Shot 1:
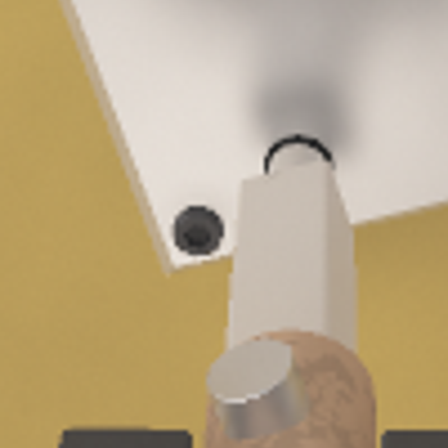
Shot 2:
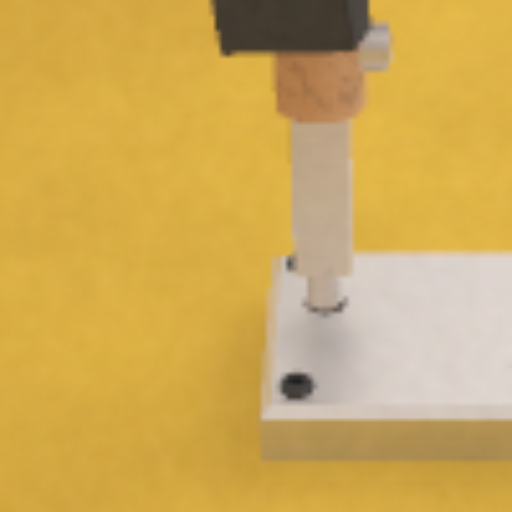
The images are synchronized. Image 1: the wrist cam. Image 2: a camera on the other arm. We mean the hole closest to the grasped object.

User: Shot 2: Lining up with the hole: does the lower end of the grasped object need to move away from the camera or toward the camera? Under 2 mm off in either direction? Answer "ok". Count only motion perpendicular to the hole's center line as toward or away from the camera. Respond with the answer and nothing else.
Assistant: ok
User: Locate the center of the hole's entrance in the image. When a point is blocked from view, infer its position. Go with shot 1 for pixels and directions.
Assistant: (298, 165)
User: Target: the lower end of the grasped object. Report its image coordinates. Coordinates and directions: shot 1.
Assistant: (298, 168)
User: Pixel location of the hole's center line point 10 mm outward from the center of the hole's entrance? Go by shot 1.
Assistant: (296, 222)
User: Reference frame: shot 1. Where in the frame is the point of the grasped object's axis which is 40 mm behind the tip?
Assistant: (290, 437)
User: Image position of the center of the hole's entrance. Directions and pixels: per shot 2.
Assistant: (325, 302)
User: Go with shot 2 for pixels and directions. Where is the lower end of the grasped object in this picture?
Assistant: (324, 301)
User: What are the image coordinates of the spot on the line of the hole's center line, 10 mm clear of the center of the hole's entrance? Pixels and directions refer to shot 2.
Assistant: (324, 250)
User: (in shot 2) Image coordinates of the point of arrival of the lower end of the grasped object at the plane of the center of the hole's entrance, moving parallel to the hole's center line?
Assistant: (324, 302)
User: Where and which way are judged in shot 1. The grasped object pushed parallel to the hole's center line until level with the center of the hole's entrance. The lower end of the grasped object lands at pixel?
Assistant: (298, 167)
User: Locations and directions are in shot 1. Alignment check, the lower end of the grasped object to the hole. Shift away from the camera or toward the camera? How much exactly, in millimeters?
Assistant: Toward, 0.2 mm
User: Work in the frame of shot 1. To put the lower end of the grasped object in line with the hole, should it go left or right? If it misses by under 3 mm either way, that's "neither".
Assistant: neither
